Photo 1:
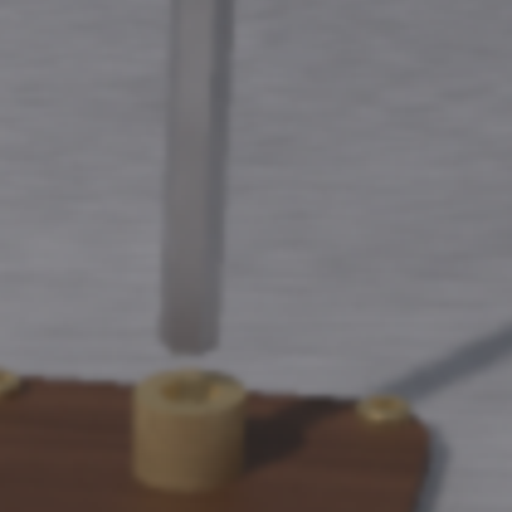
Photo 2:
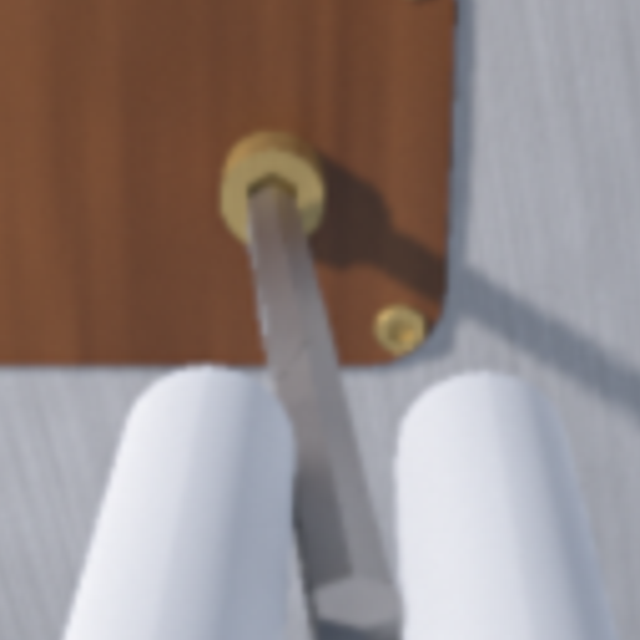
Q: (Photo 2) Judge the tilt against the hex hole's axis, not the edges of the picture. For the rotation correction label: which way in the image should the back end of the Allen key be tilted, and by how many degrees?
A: Left, 4°
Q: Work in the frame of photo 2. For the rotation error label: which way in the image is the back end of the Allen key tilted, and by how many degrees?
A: Right, 4°
